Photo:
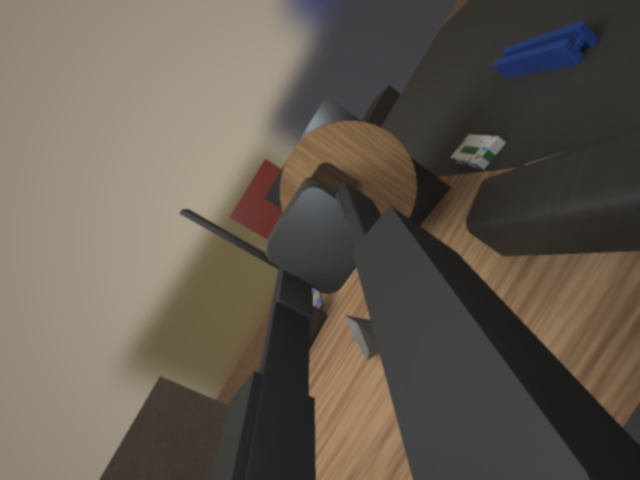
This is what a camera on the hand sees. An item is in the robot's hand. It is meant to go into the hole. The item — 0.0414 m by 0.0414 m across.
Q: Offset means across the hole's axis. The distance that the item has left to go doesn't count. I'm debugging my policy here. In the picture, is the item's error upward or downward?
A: Downward
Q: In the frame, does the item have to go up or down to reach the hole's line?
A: It has to go up in the frame.
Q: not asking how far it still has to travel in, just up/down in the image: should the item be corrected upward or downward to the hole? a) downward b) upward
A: b
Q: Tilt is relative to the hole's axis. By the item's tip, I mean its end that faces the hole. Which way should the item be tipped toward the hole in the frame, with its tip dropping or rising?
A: rising
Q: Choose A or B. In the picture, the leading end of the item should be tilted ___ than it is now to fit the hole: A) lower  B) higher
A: B
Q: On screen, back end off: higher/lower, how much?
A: Higher, 8°
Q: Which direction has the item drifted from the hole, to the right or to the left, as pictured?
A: It has drifted to the left.
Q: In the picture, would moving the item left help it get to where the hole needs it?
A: No
